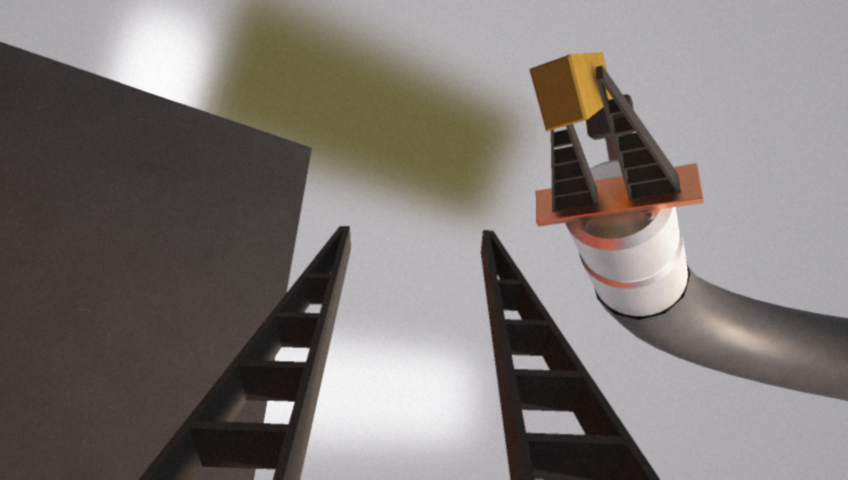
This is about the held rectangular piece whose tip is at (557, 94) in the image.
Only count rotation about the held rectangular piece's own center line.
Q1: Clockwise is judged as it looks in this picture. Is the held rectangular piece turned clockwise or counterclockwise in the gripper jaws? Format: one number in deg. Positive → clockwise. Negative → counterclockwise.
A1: -4
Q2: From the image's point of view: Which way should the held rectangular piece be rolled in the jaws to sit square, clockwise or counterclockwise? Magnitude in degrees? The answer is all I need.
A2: Clockwise, 4 degrees
